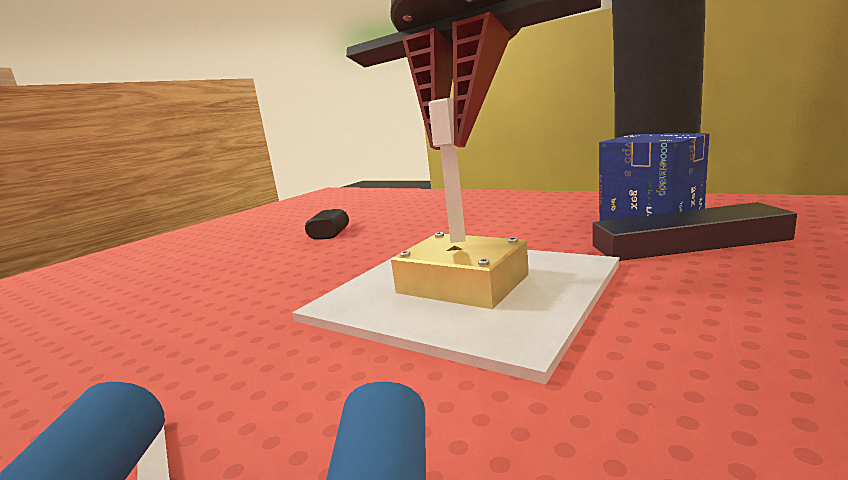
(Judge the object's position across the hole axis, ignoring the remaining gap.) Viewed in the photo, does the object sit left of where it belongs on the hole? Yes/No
No
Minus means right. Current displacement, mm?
-2 mm
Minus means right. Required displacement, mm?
2 mm
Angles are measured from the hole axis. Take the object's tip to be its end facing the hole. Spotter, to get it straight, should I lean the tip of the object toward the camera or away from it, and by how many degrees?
Away from the camera, 4°
